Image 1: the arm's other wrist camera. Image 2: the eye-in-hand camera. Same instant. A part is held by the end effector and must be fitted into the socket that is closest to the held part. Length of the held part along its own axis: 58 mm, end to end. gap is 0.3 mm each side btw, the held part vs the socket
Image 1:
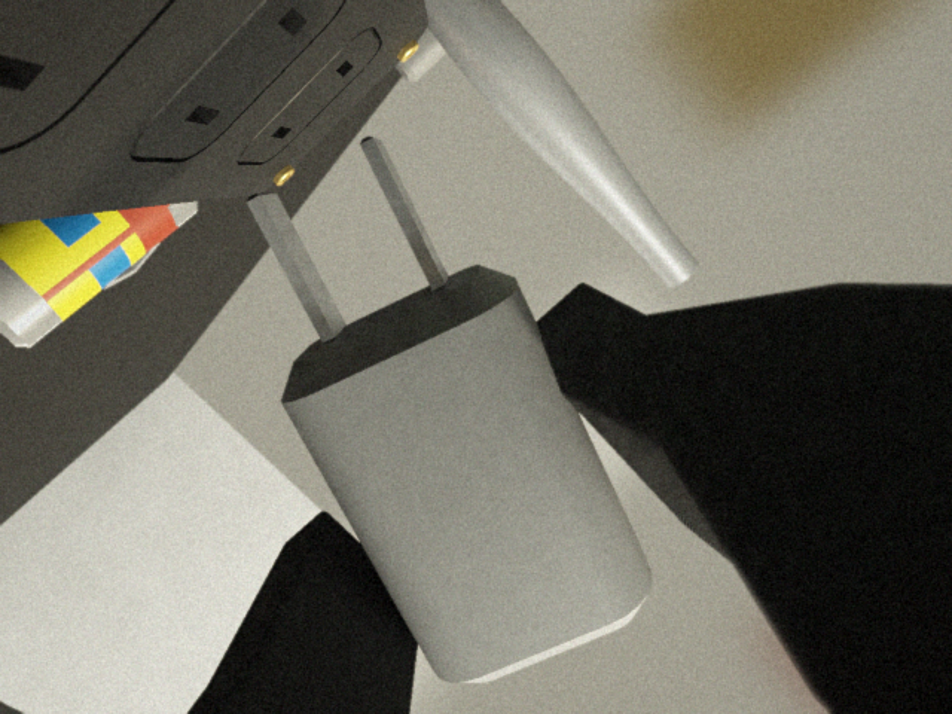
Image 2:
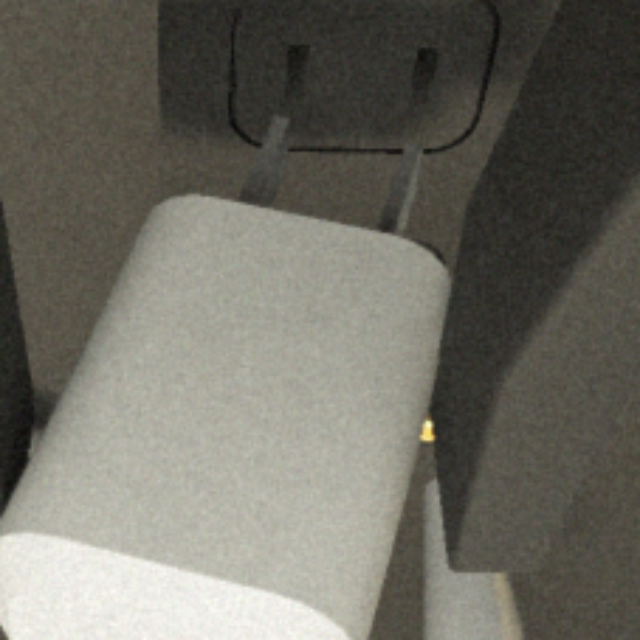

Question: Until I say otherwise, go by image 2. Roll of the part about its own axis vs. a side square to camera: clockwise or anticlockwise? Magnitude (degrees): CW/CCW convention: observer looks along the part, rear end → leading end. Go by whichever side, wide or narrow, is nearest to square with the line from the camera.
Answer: anticlockwise, 11°

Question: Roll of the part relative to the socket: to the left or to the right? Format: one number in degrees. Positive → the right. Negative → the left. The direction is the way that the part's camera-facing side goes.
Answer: -2

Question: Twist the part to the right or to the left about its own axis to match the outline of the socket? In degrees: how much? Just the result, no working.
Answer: right, 2°

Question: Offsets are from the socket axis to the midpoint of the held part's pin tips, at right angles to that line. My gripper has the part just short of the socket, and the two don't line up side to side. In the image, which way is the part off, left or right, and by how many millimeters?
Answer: Left, 2.1 mm

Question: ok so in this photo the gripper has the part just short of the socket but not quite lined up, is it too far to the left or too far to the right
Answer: too far to the left

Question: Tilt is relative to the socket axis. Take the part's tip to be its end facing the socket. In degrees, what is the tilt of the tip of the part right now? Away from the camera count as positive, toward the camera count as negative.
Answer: +4°

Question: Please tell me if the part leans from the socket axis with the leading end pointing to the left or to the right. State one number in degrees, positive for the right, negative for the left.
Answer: 17

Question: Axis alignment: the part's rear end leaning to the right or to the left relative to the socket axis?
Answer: left
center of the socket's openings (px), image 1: (247, 69)
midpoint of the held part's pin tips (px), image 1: (314, 166)
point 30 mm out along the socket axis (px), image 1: (457, 293)
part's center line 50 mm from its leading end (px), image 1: (519, 566)
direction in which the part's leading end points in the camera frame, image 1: [-0.43, -0.88, -0.22]
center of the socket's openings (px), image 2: (360, 73)
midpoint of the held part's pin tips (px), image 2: (346, 152)
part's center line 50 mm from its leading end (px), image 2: (188, 578)
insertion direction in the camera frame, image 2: [0.00, -0.79, 0.61]
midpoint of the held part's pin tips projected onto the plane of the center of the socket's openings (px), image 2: (340, 80)
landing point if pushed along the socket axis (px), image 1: (236, 84)

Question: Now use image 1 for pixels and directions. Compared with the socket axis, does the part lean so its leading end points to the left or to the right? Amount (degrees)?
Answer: right, 17°

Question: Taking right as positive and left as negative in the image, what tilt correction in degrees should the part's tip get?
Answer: -17°

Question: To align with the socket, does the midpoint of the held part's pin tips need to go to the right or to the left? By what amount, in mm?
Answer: right, 1.8 mm

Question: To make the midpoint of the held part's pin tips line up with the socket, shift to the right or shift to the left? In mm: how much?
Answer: right, 1.8 mm
